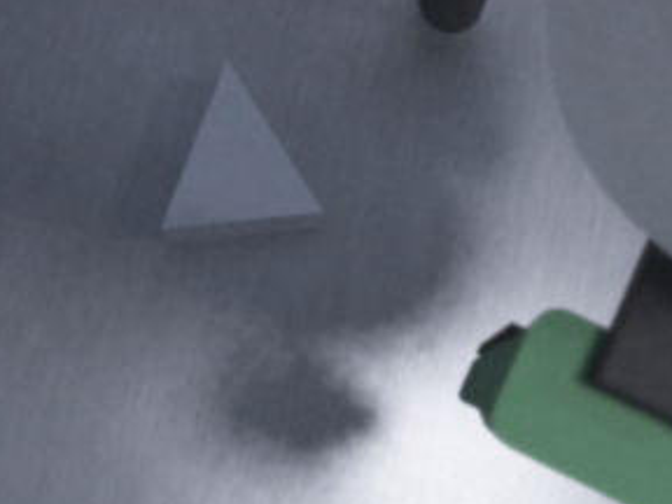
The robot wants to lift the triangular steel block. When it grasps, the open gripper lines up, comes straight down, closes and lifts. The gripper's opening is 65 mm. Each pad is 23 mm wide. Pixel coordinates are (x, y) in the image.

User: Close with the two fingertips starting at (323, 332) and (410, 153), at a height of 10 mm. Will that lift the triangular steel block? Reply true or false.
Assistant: false
